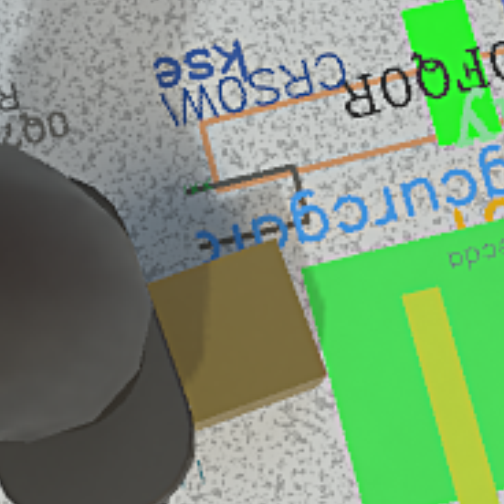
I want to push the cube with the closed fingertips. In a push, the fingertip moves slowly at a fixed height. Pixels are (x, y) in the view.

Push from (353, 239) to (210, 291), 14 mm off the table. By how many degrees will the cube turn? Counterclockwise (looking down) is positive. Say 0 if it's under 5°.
31
